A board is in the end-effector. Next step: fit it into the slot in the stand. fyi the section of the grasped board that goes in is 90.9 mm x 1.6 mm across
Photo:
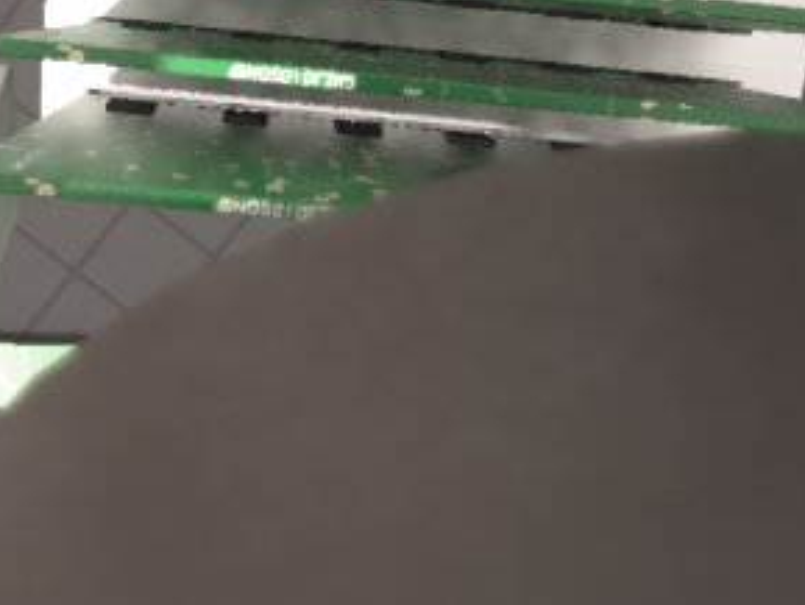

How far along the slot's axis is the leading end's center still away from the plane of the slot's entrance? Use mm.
Unclear from nearly end-on: about 0 to 16 mm. A side view would settle it.
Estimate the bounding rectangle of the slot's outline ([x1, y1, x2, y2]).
[100, 90, 713, 163]
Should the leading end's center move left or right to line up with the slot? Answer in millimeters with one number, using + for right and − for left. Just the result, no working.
-0.1
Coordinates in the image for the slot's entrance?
[411, 127]
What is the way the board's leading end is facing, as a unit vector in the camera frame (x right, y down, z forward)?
[-0.04, -0.22, 0.97]
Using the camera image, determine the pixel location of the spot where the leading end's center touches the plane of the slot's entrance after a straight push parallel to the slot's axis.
[412, 127]
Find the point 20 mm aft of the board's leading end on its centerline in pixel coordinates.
[440, 153]
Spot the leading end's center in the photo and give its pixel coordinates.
[416, 132]
